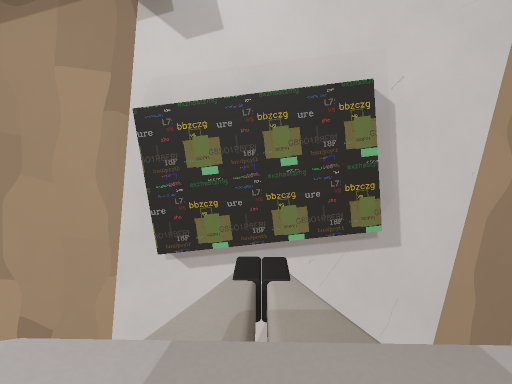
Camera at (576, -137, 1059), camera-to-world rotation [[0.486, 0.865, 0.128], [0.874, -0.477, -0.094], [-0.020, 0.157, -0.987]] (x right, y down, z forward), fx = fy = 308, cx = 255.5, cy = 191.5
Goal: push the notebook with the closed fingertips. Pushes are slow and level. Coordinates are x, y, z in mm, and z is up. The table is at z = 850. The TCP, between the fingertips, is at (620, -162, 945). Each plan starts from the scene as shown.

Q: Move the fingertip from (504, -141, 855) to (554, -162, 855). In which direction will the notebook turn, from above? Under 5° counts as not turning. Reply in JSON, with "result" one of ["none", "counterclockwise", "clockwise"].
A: {"result": "counterclockwise"}

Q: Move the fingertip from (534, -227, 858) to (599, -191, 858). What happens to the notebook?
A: It slides, and turns counterclockwise by about 20° (seen from above).

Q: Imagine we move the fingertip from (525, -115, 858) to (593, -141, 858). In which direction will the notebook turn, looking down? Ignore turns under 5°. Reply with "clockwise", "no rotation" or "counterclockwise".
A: clockwise

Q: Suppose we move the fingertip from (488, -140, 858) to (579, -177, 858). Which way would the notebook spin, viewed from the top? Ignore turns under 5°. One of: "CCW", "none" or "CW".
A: CCW

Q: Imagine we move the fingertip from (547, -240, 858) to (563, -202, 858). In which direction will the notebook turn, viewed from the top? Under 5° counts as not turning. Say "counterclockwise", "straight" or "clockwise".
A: straight

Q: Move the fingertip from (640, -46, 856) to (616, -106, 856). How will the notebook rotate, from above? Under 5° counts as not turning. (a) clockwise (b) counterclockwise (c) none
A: c

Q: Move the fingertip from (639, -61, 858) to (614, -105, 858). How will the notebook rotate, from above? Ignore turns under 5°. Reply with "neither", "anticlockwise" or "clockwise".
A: neither

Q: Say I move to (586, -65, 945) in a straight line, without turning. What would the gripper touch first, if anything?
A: Nothing

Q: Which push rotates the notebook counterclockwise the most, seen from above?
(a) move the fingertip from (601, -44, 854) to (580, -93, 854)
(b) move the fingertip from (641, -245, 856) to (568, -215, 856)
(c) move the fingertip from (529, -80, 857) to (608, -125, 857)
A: (a)
